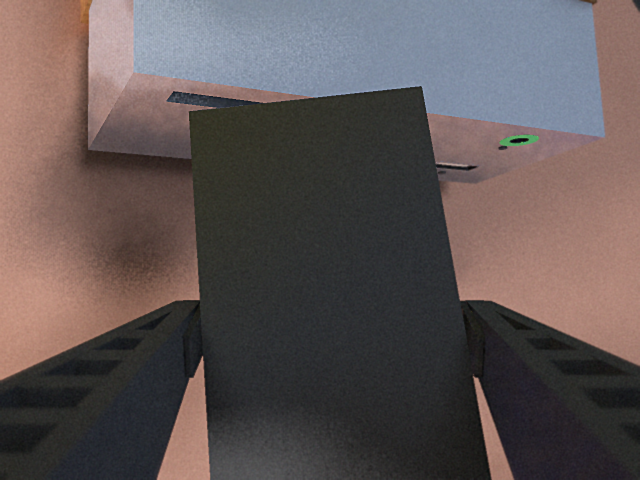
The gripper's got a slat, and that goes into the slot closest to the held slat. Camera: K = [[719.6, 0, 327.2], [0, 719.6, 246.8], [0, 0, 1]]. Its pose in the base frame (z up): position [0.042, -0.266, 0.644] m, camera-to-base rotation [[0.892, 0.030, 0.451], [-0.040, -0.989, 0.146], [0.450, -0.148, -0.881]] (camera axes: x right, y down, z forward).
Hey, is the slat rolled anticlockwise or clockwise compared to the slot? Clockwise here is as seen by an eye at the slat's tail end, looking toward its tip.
Anticlockwise

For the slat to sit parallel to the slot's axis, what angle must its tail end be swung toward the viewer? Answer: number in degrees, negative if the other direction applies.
-10

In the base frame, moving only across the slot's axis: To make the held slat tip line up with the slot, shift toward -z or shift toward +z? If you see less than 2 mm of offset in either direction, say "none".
-z

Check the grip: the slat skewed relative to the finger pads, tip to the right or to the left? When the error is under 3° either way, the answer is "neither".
Left

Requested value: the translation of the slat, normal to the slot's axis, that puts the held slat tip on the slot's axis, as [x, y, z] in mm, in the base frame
[0.7, 0.0, -14.3]

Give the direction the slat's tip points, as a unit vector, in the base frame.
[0.01, 0.98, -0.19]

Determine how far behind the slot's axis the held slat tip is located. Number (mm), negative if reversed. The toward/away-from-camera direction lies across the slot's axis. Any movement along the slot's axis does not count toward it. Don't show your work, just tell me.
-13.3

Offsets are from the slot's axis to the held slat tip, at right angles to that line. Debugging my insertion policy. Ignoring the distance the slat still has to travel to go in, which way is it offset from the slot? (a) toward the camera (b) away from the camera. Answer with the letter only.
a

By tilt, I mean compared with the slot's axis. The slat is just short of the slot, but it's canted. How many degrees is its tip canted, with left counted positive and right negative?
+4°

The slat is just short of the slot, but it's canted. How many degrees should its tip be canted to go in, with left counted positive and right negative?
-4°
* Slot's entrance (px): (276, 109)
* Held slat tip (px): (306, 103)
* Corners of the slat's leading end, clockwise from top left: (188, 110), (421, 85), (419, 97), (193, 122)
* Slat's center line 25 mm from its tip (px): (322, 243)
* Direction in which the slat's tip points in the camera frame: [-0.11, -0.94, 0.32]
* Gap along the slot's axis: 3.7 mm
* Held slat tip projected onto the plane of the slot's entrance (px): (305, 82)
